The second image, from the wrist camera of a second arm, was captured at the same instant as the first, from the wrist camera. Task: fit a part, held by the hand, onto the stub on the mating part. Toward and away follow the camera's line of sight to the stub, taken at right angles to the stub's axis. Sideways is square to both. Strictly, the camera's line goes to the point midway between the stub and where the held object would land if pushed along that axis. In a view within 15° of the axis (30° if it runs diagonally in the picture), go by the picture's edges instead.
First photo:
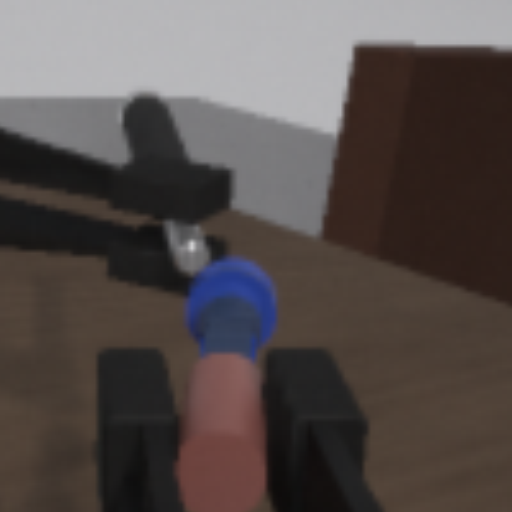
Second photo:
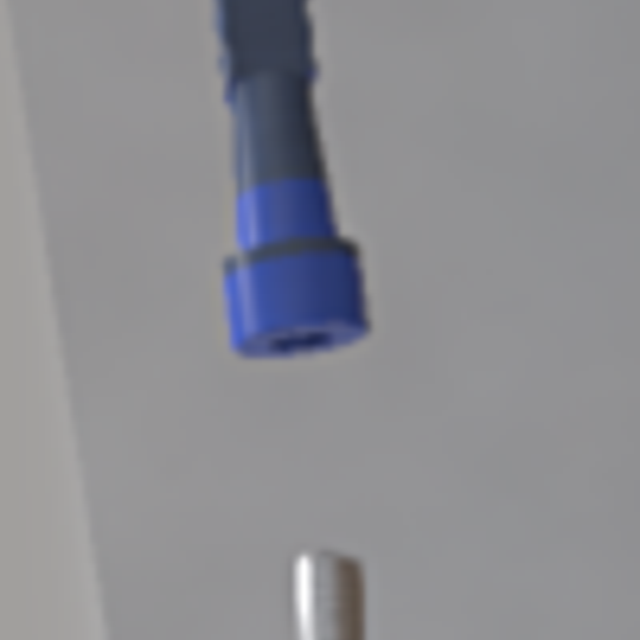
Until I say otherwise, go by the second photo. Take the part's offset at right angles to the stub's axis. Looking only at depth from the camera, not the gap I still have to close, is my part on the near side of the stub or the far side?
It's on the far side.
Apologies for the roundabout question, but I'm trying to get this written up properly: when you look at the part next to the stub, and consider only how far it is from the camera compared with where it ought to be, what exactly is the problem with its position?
It's too far from the camera
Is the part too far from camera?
Yes
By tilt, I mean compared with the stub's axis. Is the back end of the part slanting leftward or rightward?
It slants leftward.
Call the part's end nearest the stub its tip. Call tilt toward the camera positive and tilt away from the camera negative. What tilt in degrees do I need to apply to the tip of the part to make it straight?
+10°
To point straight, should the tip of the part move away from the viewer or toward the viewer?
toward
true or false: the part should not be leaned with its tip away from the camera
true
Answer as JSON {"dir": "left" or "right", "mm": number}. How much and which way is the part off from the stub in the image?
{"dir": "left", "mm": 2.3}
